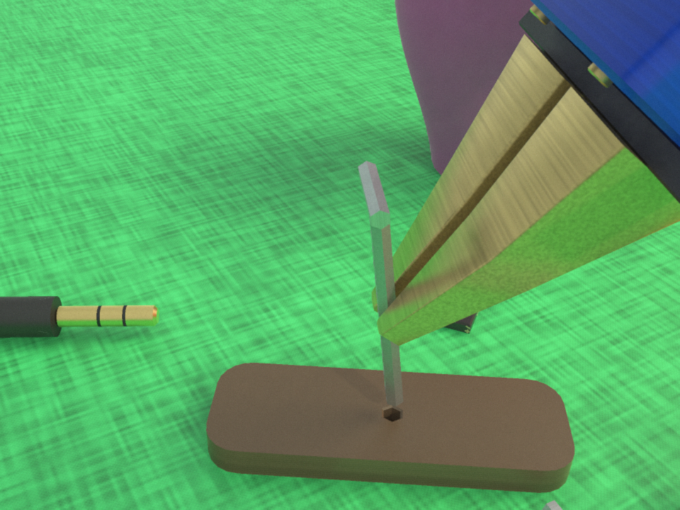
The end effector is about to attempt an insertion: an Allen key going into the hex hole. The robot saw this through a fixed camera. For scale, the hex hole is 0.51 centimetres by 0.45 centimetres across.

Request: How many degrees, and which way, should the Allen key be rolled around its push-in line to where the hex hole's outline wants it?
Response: 9° clockwise.
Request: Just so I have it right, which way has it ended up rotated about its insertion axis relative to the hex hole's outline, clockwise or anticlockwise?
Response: Anticlockwise
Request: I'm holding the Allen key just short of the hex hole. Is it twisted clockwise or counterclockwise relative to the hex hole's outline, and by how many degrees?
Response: Counterclockwise, 9 degrees.
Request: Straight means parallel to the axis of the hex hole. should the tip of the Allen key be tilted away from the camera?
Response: no
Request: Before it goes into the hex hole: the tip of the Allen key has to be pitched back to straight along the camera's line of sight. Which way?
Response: Toward the lens
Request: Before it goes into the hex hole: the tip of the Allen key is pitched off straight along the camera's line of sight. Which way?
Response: Away from the lens
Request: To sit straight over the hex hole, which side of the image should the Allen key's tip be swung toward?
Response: Left
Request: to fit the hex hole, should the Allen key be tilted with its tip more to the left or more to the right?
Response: left
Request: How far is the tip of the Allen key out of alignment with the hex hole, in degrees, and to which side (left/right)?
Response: 7 degrees, right
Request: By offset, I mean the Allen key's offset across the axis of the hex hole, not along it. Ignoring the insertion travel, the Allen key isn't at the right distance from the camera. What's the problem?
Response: It's too far from the camera.
